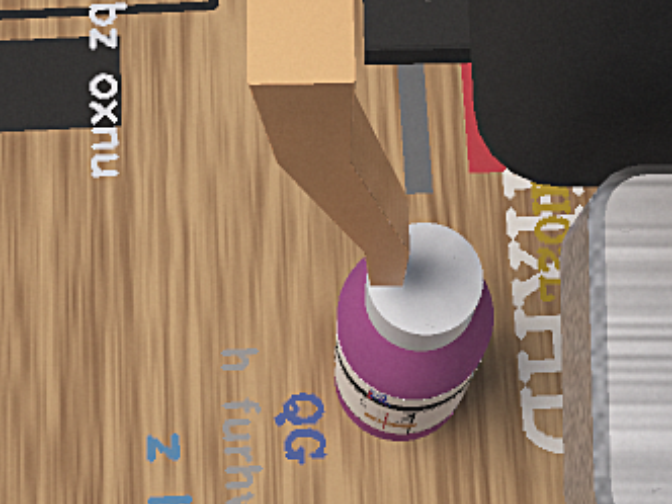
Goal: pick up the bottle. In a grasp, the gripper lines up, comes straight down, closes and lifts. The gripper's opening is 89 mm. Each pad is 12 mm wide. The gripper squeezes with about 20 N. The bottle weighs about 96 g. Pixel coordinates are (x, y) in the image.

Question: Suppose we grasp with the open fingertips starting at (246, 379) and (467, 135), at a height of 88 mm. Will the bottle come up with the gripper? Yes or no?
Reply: No
